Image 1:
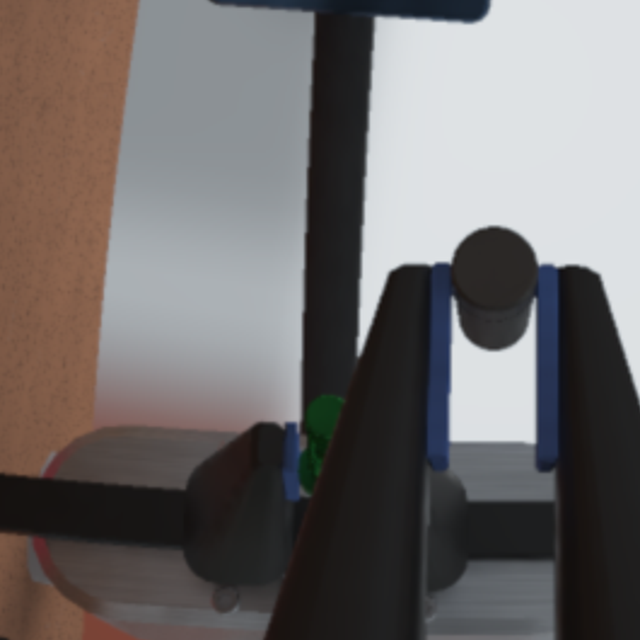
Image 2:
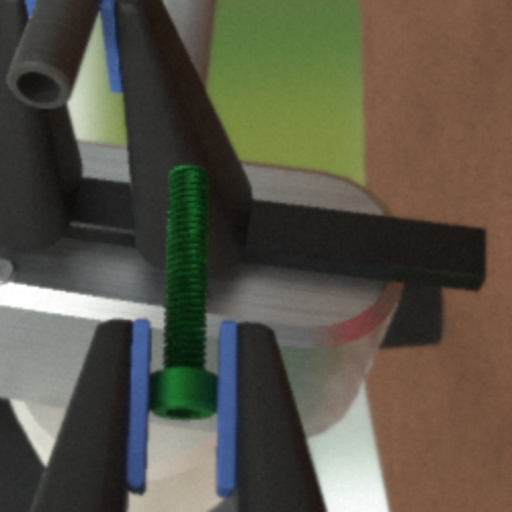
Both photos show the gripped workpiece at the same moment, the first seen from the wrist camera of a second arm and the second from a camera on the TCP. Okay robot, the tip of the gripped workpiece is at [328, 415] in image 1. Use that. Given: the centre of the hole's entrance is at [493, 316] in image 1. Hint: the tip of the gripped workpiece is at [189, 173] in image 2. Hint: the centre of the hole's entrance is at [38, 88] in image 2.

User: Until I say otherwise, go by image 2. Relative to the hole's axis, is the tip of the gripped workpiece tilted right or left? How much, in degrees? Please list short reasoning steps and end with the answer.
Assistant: Tip at [189, 173]
20 mm back along its center line: [185, 330]
If it were straight, that would be at [160, 315]
The difference has a component of 30.7 px right
At about 8.96 px/mm, that's 30.7 / 8.96 = 3.4 mm
Its back end leans asin(3.4 / 20) = 10° that way, so its tip points left
So: 10 degrees left
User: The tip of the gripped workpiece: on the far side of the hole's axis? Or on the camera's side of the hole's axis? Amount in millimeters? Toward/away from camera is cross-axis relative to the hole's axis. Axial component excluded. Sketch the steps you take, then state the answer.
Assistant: Tip at [189, 173], hole at [38, 88]
Gap along the axis ≈ 0.9 mm
Pushed straight in, it lands at [190, 168]
Its miss has a component of 37.3 px away from the camera
Scale that way ≈ 5.33 px/mm
Offset = 37.3 / 5.33 = 7.0 mm
So: 7.0 mm to the far side
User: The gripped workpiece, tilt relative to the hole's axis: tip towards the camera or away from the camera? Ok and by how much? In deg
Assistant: 8 degrees towards
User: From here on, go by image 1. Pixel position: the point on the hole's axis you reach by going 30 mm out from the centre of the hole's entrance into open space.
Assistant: [493, 356]
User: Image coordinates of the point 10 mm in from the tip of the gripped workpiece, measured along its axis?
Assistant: [327, 438]
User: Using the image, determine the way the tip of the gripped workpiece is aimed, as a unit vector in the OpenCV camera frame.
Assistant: [0.15, -0.53, -0.84]
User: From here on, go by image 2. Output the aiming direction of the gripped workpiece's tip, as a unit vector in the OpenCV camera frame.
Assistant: [0.03, -0.88, 0.48]
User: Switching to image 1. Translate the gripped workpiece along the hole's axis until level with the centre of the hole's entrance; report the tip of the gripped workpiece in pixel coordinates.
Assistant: [327, 414]
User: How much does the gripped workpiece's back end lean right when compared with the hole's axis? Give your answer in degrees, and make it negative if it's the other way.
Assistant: -8
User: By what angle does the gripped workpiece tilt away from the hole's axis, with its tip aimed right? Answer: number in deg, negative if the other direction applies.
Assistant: 8
